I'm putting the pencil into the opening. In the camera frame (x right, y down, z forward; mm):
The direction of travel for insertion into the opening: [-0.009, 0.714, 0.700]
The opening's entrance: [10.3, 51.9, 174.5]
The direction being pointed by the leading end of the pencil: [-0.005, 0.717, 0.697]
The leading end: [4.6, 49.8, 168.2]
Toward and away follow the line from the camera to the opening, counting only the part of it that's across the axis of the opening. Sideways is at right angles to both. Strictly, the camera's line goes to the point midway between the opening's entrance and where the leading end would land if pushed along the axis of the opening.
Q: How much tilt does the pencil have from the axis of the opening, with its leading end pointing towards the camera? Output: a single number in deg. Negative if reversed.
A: 0

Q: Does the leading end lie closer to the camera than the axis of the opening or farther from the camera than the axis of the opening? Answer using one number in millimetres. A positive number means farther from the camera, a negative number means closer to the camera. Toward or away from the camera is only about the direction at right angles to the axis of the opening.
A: -3.6

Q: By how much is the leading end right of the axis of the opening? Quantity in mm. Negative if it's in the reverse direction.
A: -5.4
